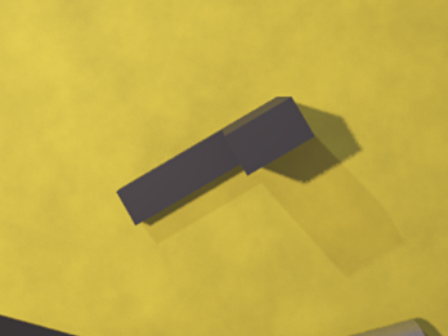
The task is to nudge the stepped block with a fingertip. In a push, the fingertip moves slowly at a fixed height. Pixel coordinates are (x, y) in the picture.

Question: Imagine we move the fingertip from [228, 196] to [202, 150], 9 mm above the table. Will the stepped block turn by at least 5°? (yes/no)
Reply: yes
